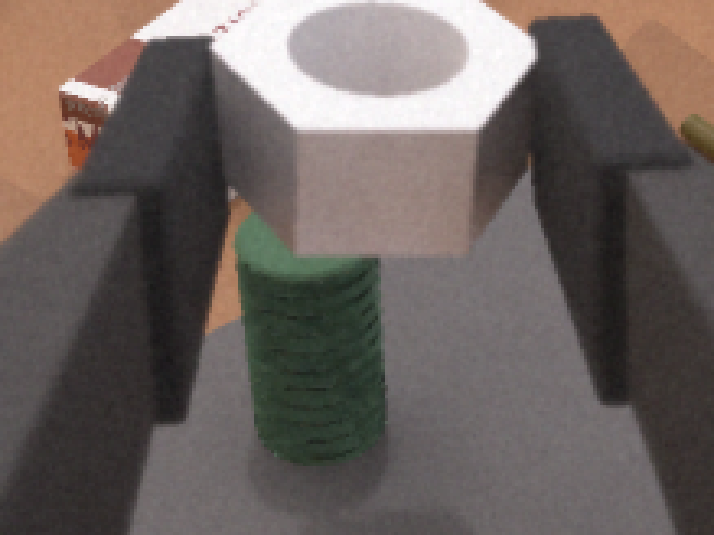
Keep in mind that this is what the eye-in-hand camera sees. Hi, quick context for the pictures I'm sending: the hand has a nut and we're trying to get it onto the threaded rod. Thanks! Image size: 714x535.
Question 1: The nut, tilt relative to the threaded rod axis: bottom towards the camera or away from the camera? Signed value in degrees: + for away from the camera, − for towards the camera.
2

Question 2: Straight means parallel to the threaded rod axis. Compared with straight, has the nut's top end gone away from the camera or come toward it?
Toward

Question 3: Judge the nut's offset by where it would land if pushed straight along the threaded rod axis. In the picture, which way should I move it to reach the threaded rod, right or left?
left

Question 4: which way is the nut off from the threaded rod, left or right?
right

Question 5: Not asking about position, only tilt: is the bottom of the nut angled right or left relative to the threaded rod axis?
Left

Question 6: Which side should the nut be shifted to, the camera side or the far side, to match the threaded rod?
The far side, 15.3 mm.
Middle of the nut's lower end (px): [371, 170]
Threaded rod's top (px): [305, 231]
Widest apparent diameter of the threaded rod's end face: 134 px
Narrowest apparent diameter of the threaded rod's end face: 80 px
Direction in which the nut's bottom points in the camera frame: [-0.03, 0.85, 0.53]
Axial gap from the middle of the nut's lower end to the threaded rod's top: 18.0 mm
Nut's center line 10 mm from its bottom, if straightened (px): [366, 79]
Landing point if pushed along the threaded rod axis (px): [379, 319]
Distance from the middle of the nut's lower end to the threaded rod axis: 16.8 mm
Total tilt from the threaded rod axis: 5°
